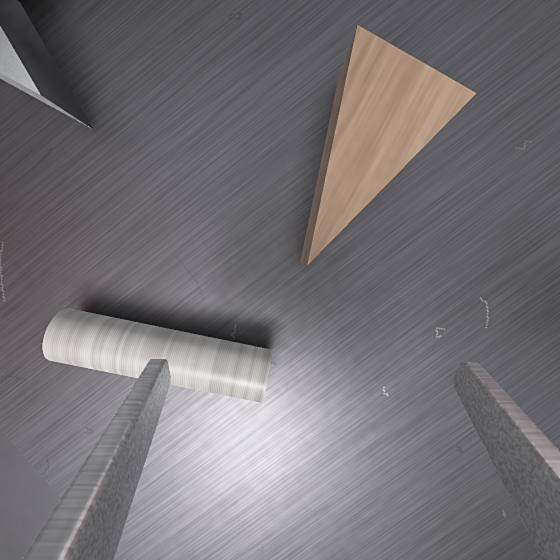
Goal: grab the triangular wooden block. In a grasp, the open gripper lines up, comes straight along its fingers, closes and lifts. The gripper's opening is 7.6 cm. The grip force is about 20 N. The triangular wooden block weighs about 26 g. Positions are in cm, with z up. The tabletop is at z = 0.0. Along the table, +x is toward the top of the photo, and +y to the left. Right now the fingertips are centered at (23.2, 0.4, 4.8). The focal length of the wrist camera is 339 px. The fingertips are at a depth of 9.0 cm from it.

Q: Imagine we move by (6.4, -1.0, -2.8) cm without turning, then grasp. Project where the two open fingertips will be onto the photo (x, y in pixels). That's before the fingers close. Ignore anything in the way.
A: (222, 149) and (452, 152)

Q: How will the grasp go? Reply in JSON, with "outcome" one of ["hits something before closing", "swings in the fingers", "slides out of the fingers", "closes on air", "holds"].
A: {"outcome": "holds"}
